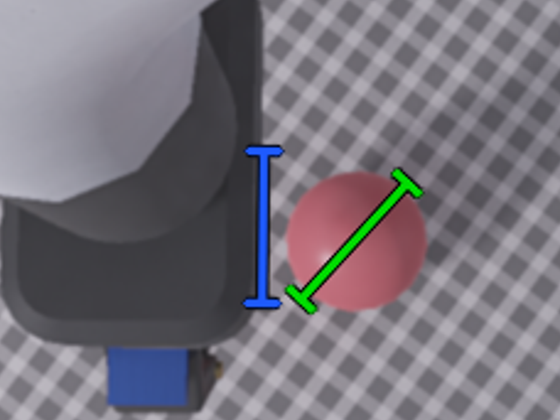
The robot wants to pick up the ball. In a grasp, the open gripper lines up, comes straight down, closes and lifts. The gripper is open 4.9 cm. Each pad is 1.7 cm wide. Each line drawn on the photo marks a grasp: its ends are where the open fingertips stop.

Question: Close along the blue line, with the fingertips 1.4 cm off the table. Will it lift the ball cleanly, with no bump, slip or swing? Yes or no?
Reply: No
